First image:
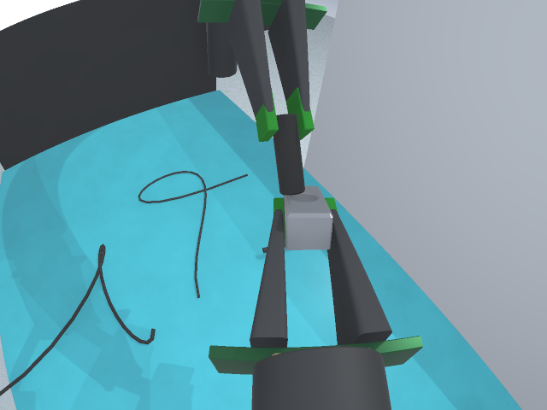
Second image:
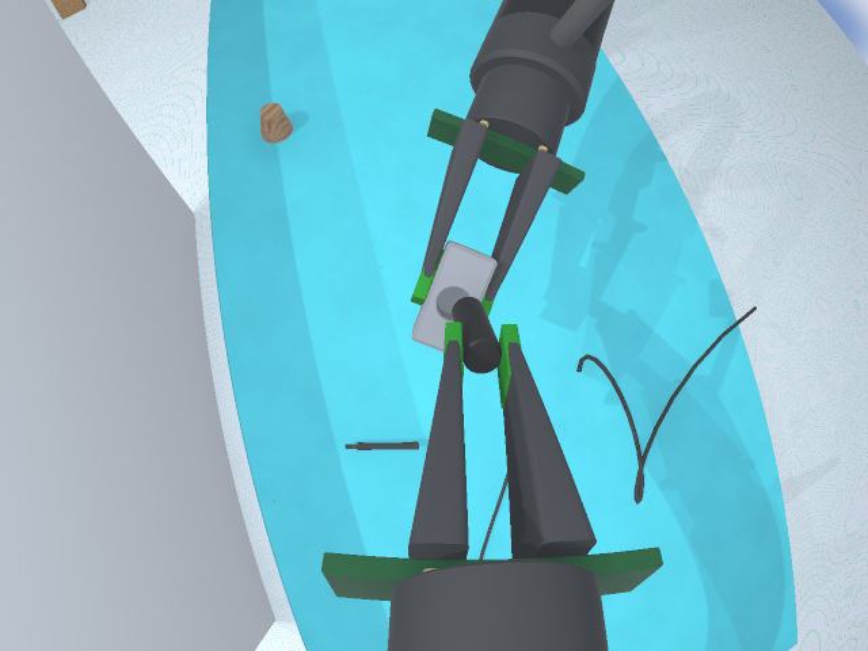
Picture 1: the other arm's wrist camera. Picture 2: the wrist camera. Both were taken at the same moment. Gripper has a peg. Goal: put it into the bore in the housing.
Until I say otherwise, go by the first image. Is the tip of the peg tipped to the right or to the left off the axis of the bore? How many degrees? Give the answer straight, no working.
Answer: right, 8 degrees

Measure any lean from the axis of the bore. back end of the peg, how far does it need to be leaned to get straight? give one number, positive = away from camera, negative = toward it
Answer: -8°

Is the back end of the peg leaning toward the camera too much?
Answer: No

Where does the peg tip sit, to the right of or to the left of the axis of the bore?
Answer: left

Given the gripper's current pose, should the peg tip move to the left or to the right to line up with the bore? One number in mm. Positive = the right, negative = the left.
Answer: +7.2

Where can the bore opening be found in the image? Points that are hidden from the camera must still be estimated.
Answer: (304, 197)

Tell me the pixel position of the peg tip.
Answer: (292, 192)

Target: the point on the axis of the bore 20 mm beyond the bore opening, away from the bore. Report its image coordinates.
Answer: (305, 164)

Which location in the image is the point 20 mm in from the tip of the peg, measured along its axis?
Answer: (288, 159)

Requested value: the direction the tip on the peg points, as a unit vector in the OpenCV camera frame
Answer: [0.12, 0.97, 0.22]

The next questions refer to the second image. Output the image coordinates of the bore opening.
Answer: (453, 304)

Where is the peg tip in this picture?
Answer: (467, 311)

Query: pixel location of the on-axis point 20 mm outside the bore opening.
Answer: (455, 313)

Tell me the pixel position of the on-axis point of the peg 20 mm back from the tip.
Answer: (473, 328)

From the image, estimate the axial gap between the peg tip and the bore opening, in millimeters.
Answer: 2.6 mm

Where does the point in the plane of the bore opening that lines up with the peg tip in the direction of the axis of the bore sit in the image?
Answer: (467, 310)

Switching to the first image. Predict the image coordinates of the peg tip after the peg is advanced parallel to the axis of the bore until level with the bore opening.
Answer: (292, 196)
